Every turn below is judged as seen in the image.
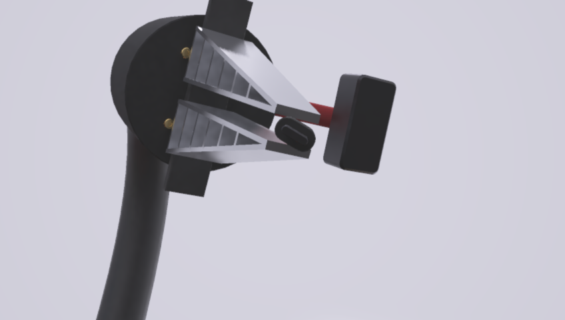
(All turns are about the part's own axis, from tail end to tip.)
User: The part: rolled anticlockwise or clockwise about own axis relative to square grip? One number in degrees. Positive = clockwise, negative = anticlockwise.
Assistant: 16
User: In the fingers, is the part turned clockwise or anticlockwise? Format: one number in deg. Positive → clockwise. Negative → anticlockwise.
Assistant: 16
